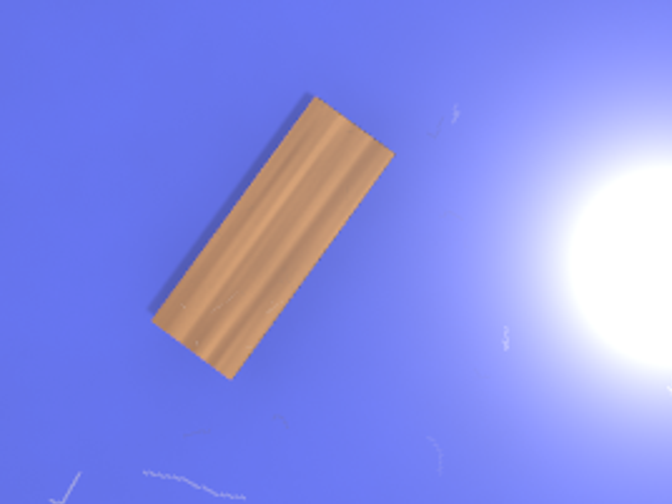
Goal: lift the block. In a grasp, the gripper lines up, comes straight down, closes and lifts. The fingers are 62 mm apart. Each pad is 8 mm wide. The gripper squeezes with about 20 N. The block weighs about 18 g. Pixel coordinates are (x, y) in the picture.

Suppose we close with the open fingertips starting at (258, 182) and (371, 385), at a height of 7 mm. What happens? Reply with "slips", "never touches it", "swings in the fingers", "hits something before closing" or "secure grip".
hits something before closing
